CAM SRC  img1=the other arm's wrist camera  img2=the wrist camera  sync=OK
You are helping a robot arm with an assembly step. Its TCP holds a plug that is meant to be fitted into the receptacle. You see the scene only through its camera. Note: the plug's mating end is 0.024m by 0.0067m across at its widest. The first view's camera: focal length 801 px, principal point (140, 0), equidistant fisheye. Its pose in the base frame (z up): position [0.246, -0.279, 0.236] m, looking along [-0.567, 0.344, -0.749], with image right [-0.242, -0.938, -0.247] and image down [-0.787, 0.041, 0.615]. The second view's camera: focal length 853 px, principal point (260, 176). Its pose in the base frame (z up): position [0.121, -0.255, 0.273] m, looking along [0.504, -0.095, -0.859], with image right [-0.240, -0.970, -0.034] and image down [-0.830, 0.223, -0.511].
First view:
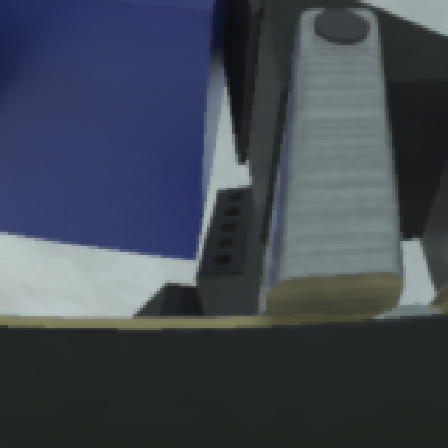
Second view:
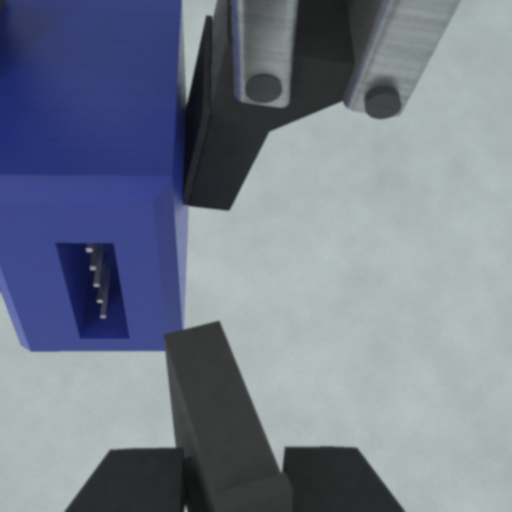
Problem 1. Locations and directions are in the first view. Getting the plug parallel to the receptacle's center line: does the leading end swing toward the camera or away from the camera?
toward

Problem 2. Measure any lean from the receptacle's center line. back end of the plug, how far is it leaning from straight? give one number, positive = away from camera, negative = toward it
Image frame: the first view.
-16°

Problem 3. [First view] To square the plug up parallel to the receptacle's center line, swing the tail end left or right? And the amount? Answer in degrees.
left, 15°

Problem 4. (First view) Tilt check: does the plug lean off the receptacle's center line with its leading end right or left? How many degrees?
left, 15°

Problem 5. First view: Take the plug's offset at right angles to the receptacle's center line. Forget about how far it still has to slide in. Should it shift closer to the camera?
No

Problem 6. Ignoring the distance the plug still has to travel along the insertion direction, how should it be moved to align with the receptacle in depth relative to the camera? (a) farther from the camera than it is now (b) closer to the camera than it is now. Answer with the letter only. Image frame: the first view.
a

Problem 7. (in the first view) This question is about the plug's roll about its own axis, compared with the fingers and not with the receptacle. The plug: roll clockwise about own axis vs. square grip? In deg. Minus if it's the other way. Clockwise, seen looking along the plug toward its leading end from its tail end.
-2

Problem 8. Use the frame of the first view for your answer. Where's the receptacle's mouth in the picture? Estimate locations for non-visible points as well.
(134, 136)

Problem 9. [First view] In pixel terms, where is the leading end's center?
(228, 226)

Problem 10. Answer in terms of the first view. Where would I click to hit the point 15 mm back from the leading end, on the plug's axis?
(248, 306)

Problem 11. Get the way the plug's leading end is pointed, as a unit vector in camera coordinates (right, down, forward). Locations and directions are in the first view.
[-0.24, -0.94, -0.23]

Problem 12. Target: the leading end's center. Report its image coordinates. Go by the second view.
(196, 392)

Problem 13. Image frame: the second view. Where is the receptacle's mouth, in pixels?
(95, 294)

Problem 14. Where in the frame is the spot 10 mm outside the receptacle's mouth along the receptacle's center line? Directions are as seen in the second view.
(87, 362)

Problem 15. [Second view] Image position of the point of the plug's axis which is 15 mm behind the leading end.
(232, 496)

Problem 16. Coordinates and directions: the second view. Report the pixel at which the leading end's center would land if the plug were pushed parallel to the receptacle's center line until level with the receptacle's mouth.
(199, 291)

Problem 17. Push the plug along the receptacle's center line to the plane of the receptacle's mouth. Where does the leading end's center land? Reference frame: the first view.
(236, 152)

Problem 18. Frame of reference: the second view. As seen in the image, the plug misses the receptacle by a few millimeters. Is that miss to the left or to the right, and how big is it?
To the right, 13.7 mm

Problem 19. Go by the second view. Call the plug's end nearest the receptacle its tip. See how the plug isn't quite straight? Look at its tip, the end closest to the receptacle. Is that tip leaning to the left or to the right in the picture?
Left

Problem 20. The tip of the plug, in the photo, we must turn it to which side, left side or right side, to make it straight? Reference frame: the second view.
right
